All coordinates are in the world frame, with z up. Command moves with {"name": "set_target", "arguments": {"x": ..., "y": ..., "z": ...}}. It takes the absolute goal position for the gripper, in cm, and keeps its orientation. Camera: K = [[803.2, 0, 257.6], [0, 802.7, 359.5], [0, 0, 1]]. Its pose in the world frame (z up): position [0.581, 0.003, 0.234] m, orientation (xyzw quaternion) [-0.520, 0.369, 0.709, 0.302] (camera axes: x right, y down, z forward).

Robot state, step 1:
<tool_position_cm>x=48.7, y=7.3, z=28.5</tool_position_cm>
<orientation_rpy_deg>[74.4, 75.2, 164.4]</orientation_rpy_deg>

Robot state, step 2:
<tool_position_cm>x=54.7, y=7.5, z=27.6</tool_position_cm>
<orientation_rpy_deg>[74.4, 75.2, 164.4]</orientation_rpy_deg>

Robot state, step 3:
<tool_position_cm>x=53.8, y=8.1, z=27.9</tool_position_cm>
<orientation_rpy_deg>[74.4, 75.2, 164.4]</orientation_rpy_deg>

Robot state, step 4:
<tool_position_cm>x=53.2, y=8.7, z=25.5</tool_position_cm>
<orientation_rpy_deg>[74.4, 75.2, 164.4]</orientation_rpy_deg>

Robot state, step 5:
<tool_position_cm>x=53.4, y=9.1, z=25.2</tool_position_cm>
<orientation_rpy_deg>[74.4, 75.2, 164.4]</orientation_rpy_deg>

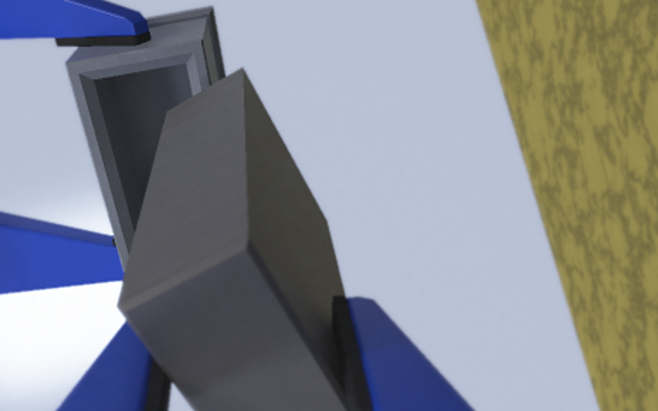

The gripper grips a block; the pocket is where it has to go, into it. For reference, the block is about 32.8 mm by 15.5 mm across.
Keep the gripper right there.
{"name": "set_target", "arguments": {"x": 53.4, "y": 9.1, "z": 25.2}}
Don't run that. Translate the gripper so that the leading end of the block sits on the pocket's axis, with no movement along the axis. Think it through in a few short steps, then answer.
Now at x=53.4, y=9.1, z=25.2
Move by x=0.3, y=-0.1, z=1.8
x: 53.4 + 0.3 = 53.7
y: 9.1 - 0.1 = 9.0
z: 25.2 + 1.8 = 27.0
So: {"name": "set_target", "arguments": {"x": 53.7, "y": 9.0, "z": 27.0}}
